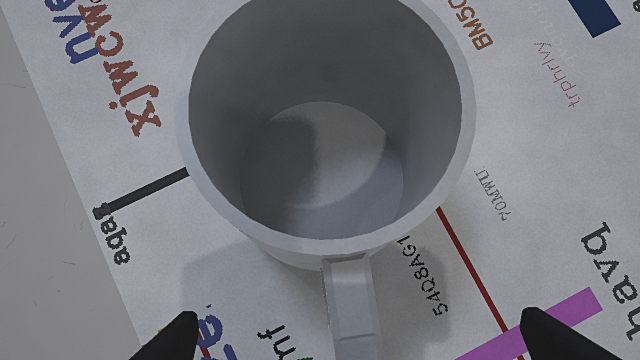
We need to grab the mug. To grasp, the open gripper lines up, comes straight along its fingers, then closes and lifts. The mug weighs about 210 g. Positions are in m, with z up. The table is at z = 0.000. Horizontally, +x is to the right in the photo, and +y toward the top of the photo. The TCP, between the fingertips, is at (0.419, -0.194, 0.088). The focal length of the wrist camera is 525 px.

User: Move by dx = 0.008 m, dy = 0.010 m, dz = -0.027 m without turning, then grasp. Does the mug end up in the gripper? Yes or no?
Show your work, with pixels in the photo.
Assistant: Open fingertips: (247, 281) and (508, 278)
Their height above the table: 0.061 m
Way in: clear.
The fingers overlap it by 0.025 m from their tips.
Width at the pads: 0.016 m
Once gripped, the pads press on it head-on.
Weight: about 210 g
Center of mass: (325, 174)
The pads can hold that.
Answer: Yes
